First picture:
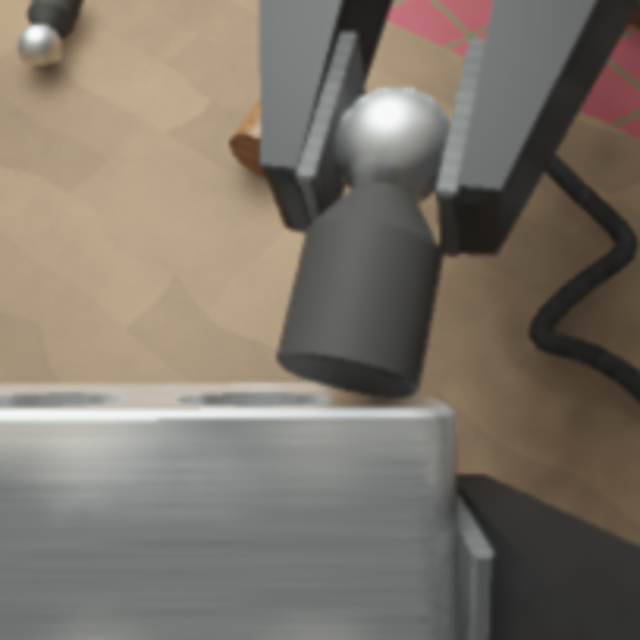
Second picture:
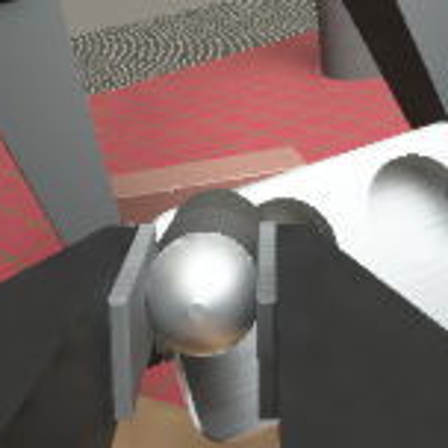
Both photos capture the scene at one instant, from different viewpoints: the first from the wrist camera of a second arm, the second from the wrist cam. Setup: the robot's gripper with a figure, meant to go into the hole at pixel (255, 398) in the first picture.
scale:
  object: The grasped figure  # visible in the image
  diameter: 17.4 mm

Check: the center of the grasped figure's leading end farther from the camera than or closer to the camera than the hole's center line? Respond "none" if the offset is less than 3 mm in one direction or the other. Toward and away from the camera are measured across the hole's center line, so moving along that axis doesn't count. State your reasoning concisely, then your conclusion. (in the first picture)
Leading end at [345, 378], hole at [255, 398]
Gap along the axis ≈ 2.9 mm
Pushed straight in, it lands at [345, 403]
Its miss has a component of 4.3 px closer to the camera
Scale that way ≈ 0.82 px/mm
Offset = 4.3 / 0.82 = 5.2 mm
So: closer

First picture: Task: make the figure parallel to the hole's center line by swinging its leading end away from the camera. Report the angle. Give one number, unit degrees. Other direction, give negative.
15

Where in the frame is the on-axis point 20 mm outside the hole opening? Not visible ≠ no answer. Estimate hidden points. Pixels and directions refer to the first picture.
[254, 240]

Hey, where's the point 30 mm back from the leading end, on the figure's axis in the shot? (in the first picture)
[392, 154]

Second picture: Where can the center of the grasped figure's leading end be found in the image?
[218, 238]

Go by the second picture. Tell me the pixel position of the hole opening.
[285, 253]

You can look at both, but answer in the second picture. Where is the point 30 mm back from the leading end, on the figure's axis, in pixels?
[203, 291]

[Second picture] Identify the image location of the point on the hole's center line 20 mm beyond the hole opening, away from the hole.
[307, 244]

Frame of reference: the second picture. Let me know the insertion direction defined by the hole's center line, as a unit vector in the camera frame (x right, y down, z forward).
[-0.14, 0.33, 0.93]

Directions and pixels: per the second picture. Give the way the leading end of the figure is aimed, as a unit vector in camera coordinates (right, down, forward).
[0.02, 0.04, 1.00]

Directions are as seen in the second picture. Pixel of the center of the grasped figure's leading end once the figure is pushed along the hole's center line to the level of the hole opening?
[217, 240]
